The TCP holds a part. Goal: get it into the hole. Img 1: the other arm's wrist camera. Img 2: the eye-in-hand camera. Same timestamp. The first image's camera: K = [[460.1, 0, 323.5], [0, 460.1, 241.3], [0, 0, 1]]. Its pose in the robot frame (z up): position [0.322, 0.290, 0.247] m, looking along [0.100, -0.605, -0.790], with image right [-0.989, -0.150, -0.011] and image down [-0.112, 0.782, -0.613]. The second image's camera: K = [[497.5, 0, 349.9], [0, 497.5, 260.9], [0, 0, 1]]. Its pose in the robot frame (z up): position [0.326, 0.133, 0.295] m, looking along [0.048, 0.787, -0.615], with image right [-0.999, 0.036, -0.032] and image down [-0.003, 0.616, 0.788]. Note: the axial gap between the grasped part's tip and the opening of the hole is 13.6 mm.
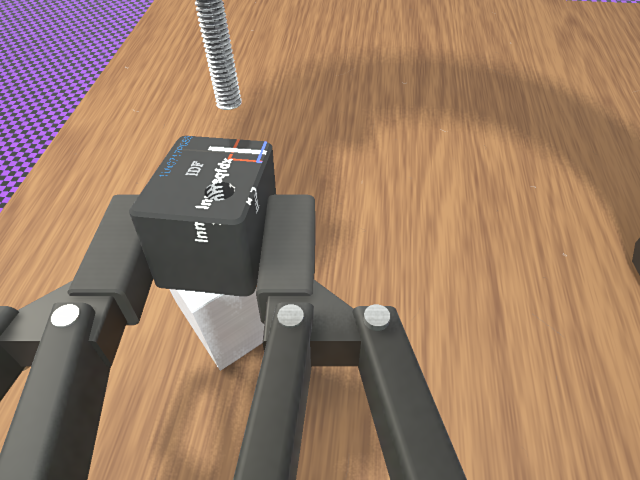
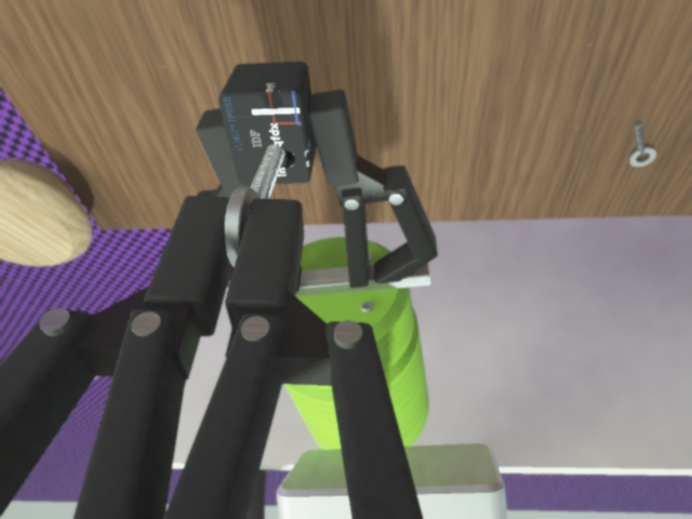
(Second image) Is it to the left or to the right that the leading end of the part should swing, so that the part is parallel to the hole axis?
left

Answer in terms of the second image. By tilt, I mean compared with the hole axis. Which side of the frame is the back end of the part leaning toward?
Left

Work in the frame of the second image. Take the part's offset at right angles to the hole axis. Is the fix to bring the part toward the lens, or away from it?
Away from the lens, 9.9 mm.
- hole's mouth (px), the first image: (219, 191)
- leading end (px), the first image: (229, 104)
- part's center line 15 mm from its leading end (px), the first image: (213, 24)
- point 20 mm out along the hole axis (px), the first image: (202, 97)
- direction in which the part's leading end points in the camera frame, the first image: [0.05, 0.74, 0.68]
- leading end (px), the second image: (275, 152)
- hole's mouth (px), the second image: (285, 159)
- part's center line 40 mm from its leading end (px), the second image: (235, 253)
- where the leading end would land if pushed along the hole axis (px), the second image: (283, 127)
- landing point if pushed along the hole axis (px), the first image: (237, 162)
